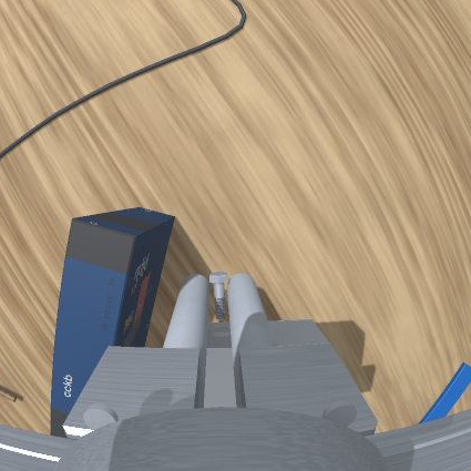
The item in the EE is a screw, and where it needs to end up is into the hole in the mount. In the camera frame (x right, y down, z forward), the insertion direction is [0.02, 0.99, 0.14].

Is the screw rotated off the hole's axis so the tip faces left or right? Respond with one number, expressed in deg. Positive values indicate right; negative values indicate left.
+3
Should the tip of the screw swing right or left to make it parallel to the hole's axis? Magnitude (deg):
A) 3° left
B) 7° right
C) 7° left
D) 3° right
A
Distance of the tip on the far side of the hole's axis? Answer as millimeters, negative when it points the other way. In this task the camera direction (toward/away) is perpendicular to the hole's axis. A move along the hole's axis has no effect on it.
-0.1
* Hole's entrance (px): x=221, y=327
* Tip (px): x=220, y=317
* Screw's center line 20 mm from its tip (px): x=218, y=276
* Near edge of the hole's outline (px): x=221, y=330
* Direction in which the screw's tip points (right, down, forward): [0.06, 0.99, 0.14]
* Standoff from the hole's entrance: 5.0 mm
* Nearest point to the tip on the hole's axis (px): x=220, y=317
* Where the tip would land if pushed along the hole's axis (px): x=221, y=327
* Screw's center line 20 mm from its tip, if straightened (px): x=220, y=276
